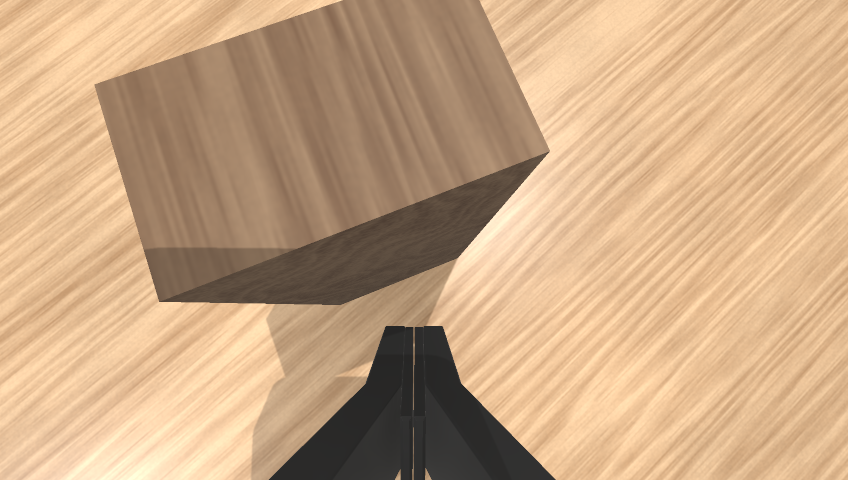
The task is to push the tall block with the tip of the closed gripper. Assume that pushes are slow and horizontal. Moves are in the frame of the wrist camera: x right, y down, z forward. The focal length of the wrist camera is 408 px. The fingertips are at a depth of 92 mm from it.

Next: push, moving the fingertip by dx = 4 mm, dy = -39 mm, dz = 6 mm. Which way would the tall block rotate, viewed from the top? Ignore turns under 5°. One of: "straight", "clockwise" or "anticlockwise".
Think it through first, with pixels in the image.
The push goes from [414, 362] to [433, 191].
In the image, it goes mostly up.
The center of mass is at [371, 216]. Projected to the push's height, it's at [381, 236].
The push's line passes right of the center of mass.
Pushing up, right of the center of mass, turns it counterclockwise.
Answer: anticlockwise

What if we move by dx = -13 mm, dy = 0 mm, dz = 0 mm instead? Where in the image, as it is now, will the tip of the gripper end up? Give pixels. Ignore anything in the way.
[354, 362]

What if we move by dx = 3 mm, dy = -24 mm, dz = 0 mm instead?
[425, 255]
